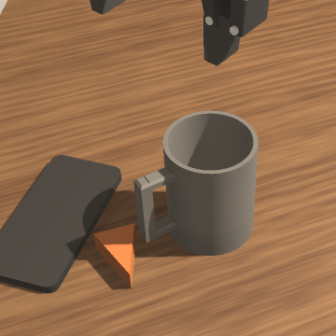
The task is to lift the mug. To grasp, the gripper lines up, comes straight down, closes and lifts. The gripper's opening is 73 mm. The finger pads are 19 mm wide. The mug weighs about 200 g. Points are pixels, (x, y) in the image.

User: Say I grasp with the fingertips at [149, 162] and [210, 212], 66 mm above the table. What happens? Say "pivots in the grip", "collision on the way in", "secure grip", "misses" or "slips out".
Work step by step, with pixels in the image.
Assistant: Way in: clear.
The fingers overlap it by 27 mm from their tips.
Width at the pads: 54 mm
Once gripped, the pads press on it head-on.
Weight: about 200 g
Center of mass: [204, 192], 25 mm horizontally from the middle of where it's gripped
The pads can hold that.
Answer: secure grip
